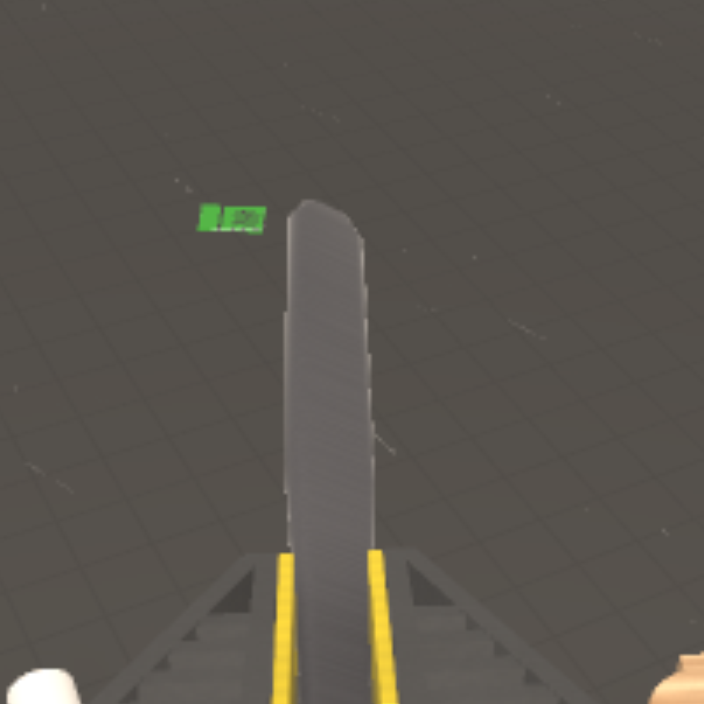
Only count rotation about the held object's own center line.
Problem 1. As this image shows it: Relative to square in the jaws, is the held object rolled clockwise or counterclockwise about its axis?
Clockwise
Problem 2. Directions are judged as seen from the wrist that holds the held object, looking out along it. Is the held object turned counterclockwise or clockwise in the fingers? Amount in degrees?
29° clockwise
